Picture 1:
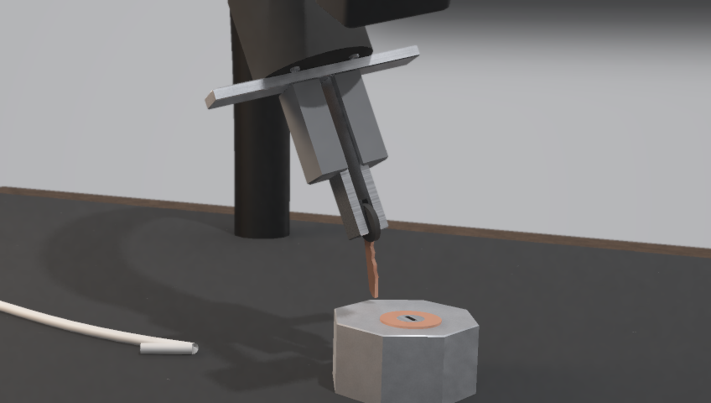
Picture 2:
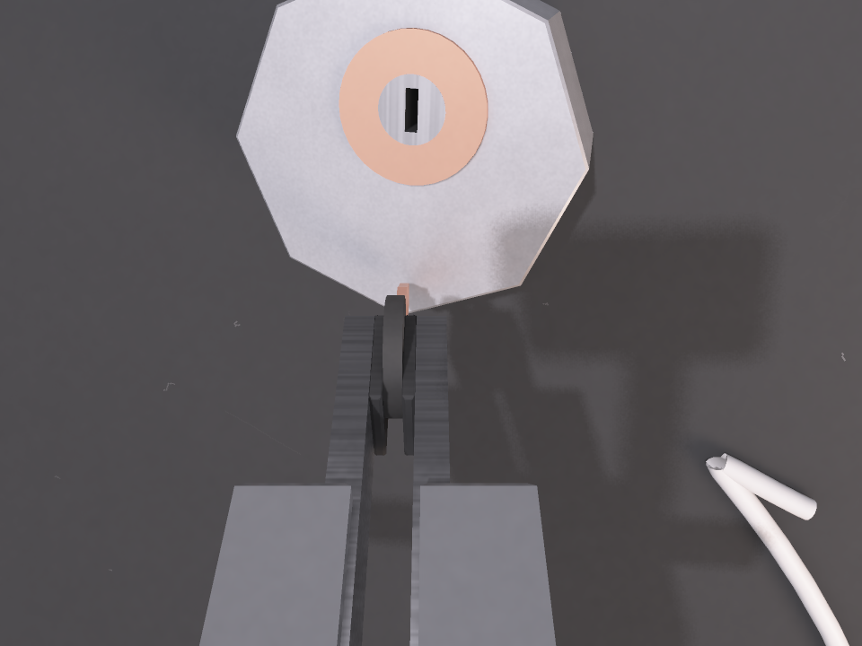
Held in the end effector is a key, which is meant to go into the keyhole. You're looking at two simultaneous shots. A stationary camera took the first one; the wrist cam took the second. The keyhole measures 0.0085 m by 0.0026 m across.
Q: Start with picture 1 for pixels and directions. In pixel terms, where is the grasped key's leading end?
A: (375, 296)
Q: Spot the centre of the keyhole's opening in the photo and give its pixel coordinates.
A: (410, 318)
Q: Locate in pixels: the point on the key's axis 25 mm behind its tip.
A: (370, 253)
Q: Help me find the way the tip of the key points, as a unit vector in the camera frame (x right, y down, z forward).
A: [0.10, 0.93, 0.35]
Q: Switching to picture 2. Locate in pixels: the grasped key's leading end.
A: (404, 288)
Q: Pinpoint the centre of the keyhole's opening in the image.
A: (411, 110)
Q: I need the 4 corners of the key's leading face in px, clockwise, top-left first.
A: (400, 283), (408, 283), (408, 293), (400, 293)
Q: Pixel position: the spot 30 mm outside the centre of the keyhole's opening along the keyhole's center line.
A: (366, 142)
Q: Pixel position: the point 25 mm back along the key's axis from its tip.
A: (399, 323)
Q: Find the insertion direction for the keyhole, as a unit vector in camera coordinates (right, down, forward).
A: [0.22, -0.43, 0.88]
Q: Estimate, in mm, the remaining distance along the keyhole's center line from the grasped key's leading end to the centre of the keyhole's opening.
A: 2.3 mm
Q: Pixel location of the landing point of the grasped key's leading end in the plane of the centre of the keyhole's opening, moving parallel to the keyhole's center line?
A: (407, 284)
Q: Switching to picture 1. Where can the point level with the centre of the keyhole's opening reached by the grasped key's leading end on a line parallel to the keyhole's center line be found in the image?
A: (375, 301)
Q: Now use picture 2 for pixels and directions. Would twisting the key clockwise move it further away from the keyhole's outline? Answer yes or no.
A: No
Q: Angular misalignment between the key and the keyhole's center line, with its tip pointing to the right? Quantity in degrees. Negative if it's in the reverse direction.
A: -13
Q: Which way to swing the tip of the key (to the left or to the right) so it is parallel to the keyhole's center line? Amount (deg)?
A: 13 degrees right
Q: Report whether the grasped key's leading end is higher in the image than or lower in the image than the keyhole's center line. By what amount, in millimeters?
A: 37.5 mm lower
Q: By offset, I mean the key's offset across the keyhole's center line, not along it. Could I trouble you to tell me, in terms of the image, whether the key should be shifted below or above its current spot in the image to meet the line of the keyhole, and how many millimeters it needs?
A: Above, 37.5 mm
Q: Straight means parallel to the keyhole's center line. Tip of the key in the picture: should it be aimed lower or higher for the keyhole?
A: higher
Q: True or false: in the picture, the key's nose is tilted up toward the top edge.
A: False
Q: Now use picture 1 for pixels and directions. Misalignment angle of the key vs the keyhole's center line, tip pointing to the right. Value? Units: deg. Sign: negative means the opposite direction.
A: 6
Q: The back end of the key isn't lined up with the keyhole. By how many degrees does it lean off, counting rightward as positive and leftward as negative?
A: -6°
